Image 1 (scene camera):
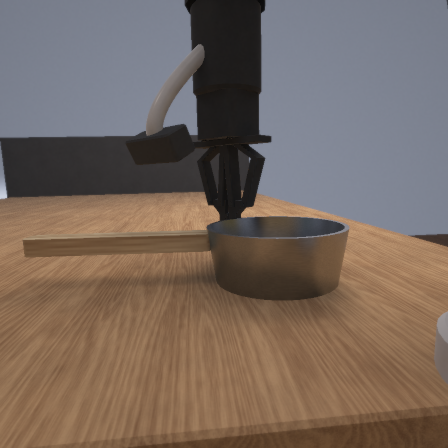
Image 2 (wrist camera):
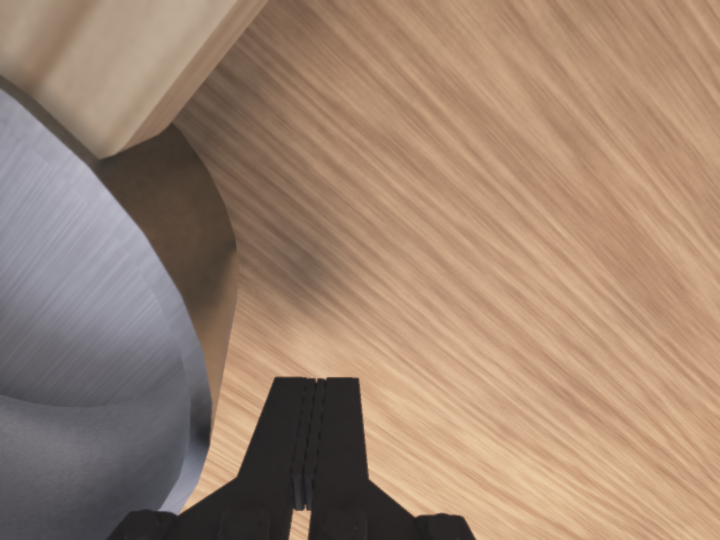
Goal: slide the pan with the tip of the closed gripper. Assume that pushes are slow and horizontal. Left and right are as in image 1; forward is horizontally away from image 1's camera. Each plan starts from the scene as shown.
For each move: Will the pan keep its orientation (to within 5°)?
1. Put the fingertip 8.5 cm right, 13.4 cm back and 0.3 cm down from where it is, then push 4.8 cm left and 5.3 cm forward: Yes.
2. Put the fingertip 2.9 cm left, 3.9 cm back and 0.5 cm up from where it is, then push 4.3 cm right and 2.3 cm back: Yes.
